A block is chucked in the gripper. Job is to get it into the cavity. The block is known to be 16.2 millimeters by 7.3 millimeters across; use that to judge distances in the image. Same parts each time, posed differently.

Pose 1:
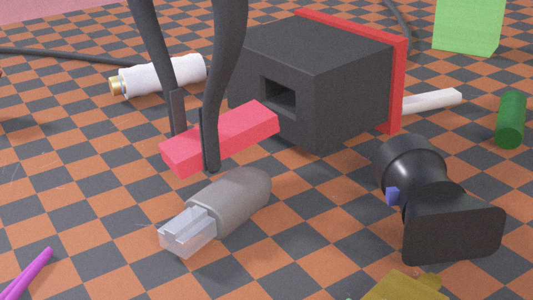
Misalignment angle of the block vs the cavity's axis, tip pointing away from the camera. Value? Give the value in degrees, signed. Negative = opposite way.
-11
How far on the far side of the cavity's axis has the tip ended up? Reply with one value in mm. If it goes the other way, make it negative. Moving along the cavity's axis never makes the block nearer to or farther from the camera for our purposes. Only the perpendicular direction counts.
-3.2
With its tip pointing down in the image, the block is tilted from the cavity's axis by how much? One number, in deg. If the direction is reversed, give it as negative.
-4
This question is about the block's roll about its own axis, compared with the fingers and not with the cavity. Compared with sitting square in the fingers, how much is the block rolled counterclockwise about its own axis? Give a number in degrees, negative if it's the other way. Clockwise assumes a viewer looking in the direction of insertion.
1
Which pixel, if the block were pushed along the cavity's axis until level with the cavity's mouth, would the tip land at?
[286, 107]

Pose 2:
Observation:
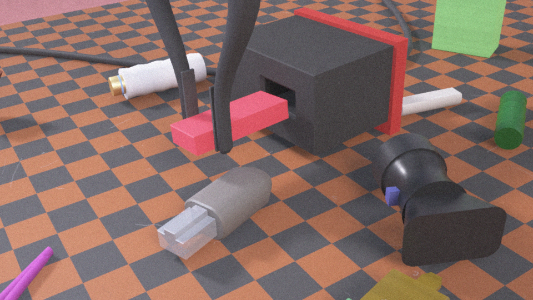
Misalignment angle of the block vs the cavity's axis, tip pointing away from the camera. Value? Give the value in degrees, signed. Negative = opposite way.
0
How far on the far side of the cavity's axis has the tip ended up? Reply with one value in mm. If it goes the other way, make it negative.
-1.1
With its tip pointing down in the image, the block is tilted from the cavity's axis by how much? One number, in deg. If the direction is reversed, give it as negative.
0
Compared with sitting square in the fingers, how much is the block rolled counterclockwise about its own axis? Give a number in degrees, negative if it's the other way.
5
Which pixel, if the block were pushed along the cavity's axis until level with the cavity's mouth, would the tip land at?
[280, 101]

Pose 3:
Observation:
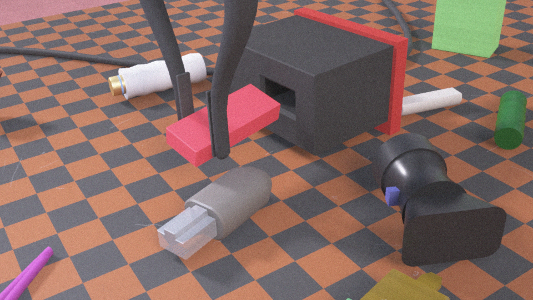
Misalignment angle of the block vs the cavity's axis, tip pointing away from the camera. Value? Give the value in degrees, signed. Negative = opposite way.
5
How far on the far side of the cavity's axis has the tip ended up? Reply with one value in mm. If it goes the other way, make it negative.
-0.3
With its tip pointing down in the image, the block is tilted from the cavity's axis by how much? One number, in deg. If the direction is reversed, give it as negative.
-6
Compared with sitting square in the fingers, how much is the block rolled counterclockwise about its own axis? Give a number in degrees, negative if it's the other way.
-15
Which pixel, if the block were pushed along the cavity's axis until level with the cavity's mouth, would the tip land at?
[277, 96]

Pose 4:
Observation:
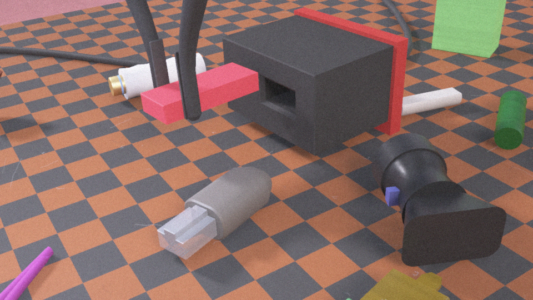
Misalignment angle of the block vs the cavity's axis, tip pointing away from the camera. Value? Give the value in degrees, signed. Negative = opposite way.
1
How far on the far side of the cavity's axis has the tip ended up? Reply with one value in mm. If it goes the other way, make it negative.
5.5
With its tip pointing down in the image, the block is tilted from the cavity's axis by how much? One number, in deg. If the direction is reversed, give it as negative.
0
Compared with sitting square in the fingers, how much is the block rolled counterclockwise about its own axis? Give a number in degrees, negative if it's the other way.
-1
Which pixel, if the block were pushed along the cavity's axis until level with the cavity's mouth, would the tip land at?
[259, 71]

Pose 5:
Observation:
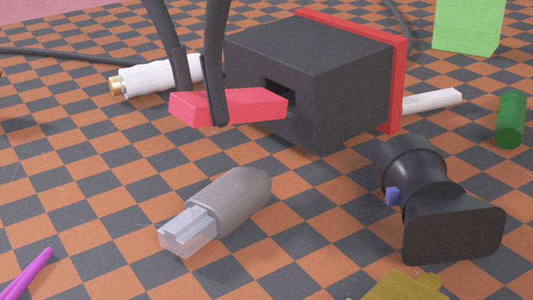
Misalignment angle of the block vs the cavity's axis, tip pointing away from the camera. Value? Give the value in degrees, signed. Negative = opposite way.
8
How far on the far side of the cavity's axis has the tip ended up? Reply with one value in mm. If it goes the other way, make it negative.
-2.5
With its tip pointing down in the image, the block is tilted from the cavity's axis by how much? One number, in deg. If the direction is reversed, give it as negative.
13
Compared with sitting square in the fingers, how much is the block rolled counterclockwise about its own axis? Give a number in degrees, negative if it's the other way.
-9
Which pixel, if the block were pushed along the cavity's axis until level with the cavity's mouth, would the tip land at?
[282, 99]

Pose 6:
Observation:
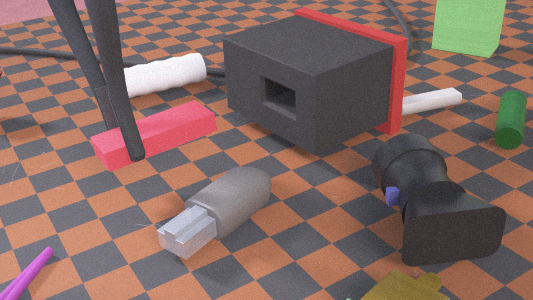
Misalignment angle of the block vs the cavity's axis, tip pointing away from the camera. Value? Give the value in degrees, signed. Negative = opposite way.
-7
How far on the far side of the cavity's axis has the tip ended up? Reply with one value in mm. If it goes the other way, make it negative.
7.5
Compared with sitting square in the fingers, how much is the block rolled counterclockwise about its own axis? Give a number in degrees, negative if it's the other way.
-14
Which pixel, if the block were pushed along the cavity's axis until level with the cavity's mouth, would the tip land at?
[264, 92]

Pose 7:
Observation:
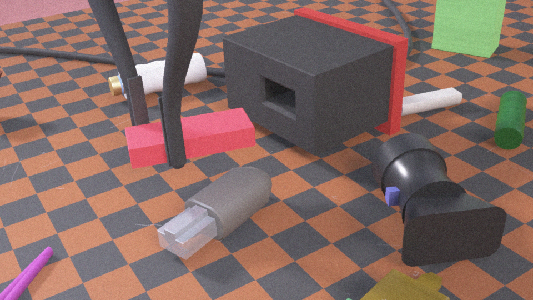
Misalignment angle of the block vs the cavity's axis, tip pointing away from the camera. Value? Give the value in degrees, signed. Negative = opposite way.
-19
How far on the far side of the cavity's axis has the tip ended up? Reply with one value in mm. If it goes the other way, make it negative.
-13.7
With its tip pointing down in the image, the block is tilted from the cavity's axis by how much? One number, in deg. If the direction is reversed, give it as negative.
12
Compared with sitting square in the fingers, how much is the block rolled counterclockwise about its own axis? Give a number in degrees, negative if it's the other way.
0
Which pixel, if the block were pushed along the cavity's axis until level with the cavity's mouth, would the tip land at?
[302, 104]

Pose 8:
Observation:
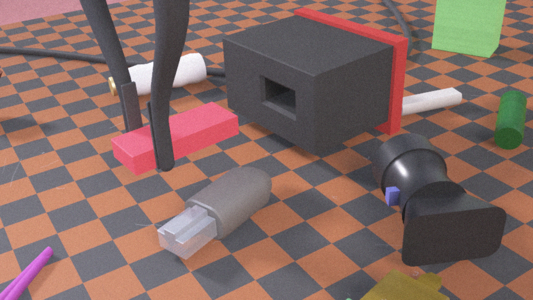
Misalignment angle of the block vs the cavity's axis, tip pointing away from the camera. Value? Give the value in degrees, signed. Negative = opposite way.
0
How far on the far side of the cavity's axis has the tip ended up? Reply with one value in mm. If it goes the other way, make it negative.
0.0
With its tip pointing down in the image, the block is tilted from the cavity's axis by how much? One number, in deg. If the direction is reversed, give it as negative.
0
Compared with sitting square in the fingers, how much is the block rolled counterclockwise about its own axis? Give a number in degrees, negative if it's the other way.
0
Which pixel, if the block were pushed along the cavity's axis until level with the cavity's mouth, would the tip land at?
[277, 97]
